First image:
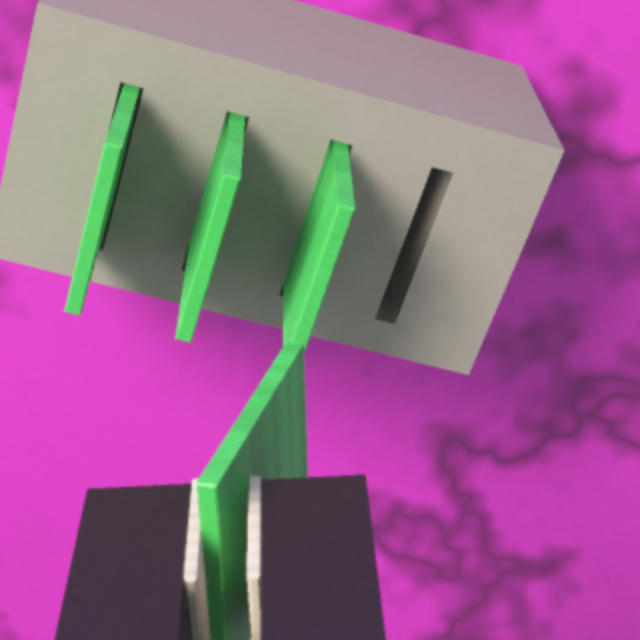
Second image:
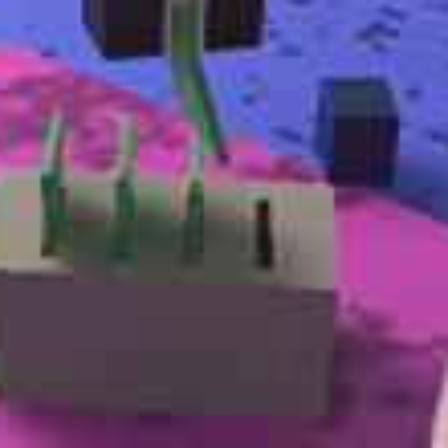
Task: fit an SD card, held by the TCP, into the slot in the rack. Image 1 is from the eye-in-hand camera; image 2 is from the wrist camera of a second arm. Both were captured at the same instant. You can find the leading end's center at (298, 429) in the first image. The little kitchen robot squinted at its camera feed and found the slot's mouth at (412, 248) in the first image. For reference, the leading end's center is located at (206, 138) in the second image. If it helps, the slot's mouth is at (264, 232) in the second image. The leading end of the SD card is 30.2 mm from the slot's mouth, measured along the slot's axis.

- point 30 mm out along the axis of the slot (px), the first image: (435, 363)
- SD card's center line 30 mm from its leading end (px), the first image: (219, 575)
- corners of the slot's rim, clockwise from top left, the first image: (431, 166), (453, 172), (395, 324), (374, 319)
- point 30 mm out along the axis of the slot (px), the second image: (274, 106)
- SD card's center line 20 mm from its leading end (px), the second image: (178, 46)
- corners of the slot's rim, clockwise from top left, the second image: (256, 198), (271, 199), (272, 269), (256, 268)
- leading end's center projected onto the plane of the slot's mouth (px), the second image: (198, 268)
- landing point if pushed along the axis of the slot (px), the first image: (296, 306)

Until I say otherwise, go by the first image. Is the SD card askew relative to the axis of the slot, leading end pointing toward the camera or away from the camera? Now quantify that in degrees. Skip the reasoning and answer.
away, 6.9°

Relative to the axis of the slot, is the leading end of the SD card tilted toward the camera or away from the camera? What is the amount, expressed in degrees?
away, 6.9°

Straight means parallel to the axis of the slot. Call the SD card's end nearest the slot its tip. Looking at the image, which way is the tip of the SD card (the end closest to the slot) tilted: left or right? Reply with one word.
right

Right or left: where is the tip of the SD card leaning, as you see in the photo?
right

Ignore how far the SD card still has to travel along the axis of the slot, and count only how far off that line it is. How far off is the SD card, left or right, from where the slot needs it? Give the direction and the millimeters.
17.3 mm left

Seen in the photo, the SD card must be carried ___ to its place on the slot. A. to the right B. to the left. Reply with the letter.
A

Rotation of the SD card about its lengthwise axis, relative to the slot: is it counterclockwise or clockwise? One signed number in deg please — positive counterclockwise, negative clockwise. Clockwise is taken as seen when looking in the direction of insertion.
+18.9

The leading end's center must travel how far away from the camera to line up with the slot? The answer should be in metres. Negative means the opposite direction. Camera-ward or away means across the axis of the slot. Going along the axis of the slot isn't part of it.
-0.0075

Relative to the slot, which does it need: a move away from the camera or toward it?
toward
